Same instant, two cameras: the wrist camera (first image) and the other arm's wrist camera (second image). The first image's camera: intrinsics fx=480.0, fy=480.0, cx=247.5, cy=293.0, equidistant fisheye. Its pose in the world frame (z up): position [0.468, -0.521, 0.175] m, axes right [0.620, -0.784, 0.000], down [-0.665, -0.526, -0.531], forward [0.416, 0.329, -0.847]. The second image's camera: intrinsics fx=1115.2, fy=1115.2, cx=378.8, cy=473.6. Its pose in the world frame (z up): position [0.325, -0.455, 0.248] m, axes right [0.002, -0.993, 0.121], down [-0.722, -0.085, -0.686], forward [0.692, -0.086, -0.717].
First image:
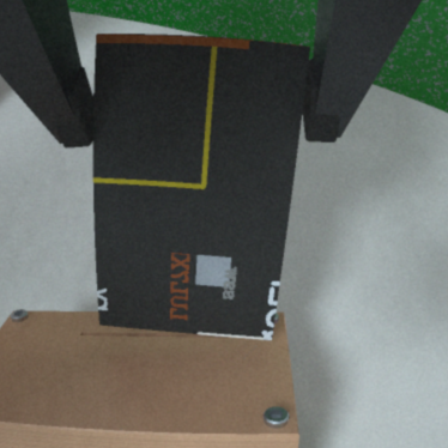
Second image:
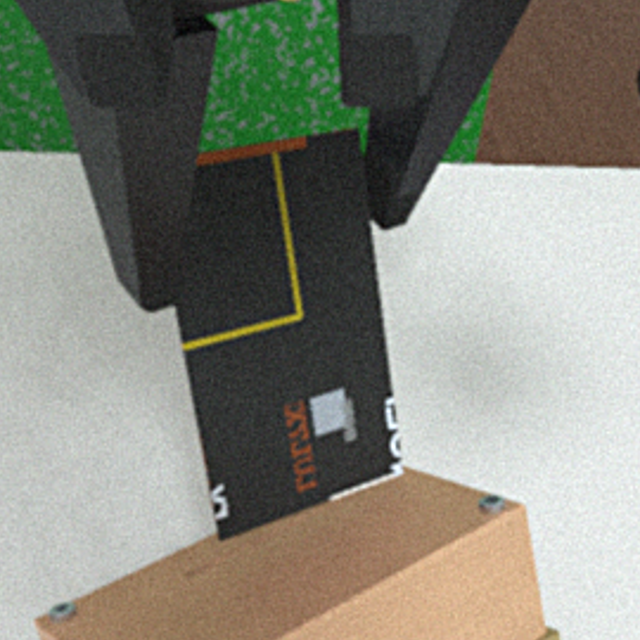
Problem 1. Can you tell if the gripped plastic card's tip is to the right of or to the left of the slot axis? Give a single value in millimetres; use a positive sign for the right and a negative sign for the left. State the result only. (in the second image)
9.0

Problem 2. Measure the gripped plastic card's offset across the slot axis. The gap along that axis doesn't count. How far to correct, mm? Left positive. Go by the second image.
9.0 mm

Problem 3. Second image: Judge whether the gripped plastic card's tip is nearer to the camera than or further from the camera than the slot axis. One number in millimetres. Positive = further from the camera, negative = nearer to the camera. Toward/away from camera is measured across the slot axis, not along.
0.2

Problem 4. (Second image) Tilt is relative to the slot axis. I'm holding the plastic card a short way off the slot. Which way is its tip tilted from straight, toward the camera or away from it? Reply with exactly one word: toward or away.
toward

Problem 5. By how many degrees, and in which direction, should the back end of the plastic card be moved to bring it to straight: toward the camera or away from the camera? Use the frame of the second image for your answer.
3°, toward the camera

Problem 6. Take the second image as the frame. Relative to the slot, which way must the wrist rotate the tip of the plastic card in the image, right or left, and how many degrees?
Right, 5 degrees

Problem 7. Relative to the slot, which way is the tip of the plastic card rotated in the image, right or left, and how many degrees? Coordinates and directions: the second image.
Left, 5 degrees
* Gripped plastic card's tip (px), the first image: x=184, y=332
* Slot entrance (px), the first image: x=161, y=335
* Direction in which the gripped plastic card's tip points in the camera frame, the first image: [-0.09, 0.88, 0.47]
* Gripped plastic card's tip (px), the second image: x=315, y=505
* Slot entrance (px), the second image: x=283, y=527
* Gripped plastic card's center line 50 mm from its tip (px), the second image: x=284, y=304
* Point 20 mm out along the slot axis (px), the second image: x=264, y=453
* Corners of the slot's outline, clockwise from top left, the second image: x=185, y=573, x=368, y=484, x=372, y=485, x=189, y=576
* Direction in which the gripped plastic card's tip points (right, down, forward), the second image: [0.13, 0.94, 0.33]
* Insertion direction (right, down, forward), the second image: [0.20, 0.90, 0.38]
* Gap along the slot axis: 3.6 mm
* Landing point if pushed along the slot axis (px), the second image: x=319, y=518
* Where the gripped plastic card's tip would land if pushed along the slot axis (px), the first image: x=185, y=342

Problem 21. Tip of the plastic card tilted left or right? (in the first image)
Left

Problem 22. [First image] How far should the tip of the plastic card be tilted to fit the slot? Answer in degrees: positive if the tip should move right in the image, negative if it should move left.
+5°
